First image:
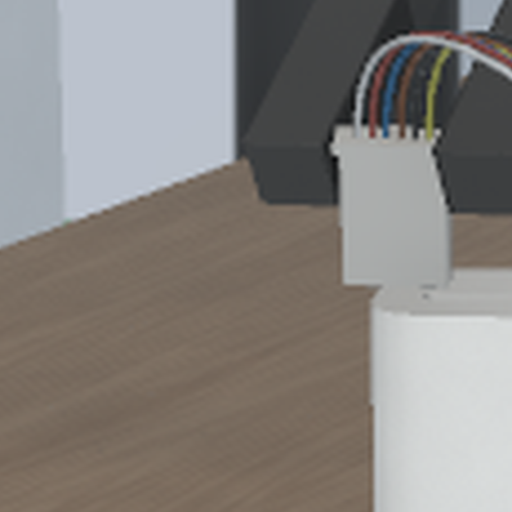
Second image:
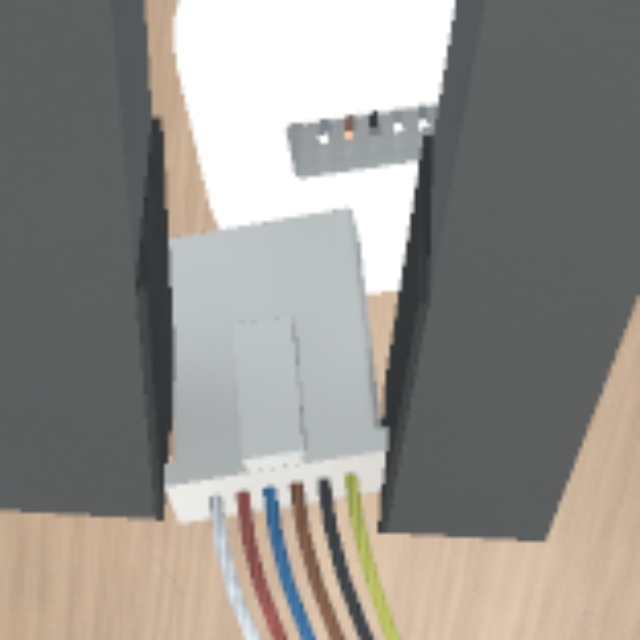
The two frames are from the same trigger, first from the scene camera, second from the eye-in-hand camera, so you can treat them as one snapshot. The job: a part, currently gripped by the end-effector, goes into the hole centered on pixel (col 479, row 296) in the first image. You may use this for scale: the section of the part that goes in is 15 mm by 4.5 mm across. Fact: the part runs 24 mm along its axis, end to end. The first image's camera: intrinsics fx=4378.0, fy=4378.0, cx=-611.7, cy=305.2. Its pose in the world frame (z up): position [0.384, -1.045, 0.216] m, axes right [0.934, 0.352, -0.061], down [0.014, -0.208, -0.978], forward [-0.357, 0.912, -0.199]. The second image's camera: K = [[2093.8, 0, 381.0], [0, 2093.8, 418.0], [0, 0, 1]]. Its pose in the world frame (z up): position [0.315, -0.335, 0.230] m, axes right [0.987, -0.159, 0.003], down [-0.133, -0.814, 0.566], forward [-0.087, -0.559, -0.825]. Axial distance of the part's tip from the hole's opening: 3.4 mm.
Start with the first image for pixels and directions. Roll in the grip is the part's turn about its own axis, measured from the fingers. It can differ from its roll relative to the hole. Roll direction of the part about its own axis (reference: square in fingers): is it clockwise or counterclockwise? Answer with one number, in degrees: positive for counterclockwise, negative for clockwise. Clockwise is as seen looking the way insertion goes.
13

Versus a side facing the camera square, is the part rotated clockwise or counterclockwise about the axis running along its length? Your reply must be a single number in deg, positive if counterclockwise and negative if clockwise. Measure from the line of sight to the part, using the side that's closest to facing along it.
-8

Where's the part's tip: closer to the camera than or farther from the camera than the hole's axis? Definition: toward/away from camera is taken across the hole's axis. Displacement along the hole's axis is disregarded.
Closer

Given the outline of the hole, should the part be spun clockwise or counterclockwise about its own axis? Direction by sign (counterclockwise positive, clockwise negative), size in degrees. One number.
0

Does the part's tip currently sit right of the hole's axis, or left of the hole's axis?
Left

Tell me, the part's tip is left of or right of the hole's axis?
Left

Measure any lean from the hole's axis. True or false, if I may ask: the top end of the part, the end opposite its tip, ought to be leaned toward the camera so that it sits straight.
False

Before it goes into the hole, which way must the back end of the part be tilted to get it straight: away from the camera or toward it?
The back end must be tilted 20° away from the camera.

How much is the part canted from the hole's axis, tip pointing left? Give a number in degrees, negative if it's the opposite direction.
-1
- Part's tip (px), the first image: (398, 280)
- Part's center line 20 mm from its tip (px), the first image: (394, 161)
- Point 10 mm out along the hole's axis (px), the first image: (478, 229)
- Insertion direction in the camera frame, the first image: [0.06, 0.98, 0.20]
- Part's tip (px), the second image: (263, 239)
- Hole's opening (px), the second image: (385, 138)
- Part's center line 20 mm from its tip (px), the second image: (279, 443)
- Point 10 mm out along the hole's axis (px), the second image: (386, 199)
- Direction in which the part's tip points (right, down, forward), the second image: [-0.09, -0.81, 0.59]
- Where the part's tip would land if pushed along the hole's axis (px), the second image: (264, 217)
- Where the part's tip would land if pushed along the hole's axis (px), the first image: (398, 303)

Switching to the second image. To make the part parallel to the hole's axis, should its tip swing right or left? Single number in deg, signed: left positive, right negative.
-6

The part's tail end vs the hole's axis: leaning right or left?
Right
